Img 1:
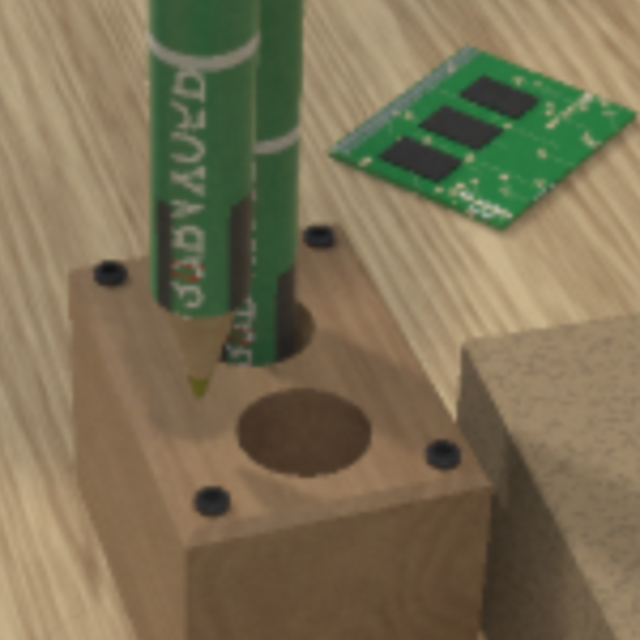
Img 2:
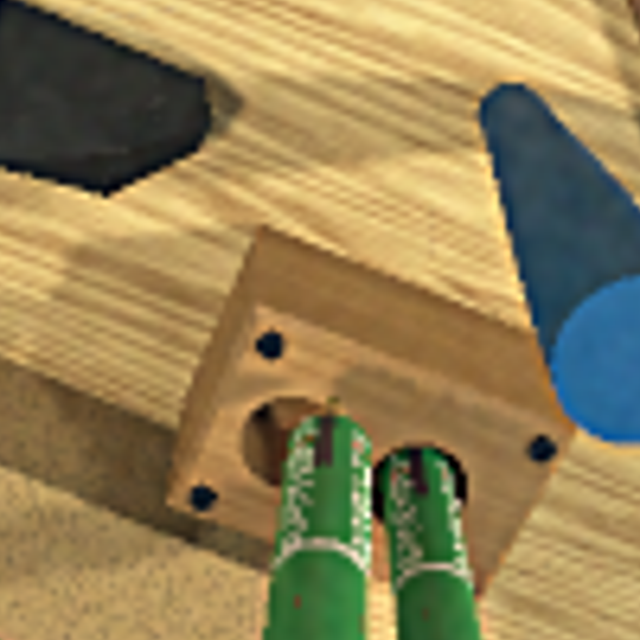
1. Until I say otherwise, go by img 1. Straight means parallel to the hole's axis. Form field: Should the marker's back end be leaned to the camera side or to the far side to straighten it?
The back end should be leaned 3.6° to the far side.
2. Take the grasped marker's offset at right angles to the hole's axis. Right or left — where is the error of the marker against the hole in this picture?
Left
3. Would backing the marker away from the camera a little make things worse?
No
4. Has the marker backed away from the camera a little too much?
No
